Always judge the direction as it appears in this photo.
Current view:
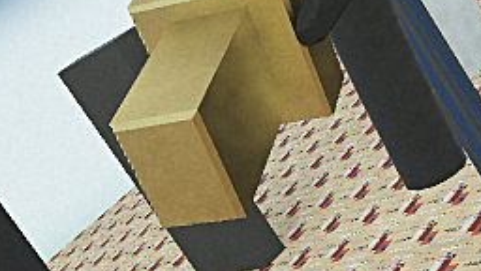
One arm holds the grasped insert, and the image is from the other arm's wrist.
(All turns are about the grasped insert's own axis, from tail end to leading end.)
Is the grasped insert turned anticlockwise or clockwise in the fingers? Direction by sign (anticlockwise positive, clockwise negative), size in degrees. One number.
-15
